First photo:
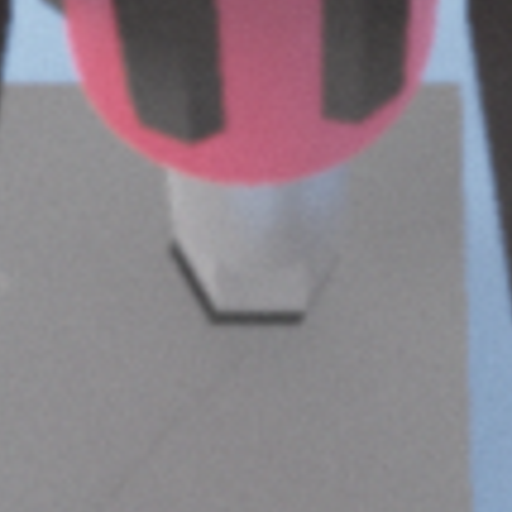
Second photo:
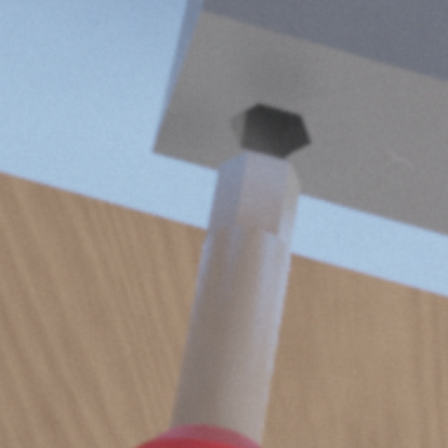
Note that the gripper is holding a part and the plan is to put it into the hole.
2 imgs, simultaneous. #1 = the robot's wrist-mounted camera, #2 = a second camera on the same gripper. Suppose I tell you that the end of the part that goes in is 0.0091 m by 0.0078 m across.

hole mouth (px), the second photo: (270, 131)
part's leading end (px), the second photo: (260, 171)

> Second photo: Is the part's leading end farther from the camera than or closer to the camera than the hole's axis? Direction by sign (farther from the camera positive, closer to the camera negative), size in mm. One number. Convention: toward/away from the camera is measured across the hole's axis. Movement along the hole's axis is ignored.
-1.0

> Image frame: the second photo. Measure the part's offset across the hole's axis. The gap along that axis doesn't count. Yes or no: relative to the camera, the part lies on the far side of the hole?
No
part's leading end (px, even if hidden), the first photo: (262, 240)
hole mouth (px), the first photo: (255, 250)

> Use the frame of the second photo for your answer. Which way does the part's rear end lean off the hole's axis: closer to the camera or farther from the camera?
farther

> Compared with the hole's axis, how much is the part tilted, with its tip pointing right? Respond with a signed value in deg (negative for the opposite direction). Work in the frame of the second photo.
-1

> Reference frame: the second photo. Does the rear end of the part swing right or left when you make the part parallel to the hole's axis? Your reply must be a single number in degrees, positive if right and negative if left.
-1
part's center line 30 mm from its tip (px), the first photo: (253, 49)
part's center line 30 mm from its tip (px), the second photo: (216, 423)
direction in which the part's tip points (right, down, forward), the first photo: [0.02, 0.45, 0.89]
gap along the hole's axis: 6.4 mm
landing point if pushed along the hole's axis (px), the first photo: (261, 267)
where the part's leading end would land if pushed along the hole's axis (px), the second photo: (269, 125)
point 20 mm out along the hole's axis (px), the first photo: (257, 157)
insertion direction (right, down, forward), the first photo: [0.00, 0.40, 0.92]
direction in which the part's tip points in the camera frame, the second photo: [0.17, -0.85, 0.50]

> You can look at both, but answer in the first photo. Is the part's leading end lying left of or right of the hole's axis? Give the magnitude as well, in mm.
right, 0.3 mm
